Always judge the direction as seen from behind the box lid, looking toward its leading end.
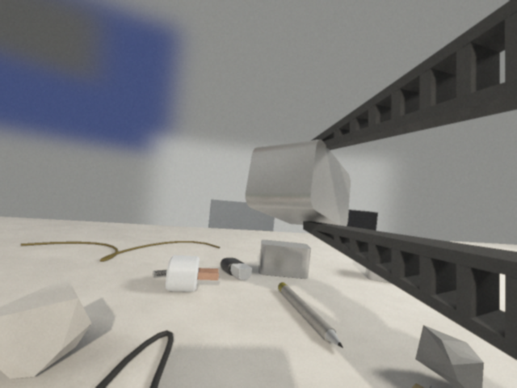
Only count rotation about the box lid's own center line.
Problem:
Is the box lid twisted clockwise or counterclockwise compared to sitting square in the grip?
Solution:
Clockwise

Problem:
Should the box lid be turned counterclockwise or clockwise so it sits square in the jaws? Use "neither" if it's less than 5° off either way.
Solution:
Counterclockwise
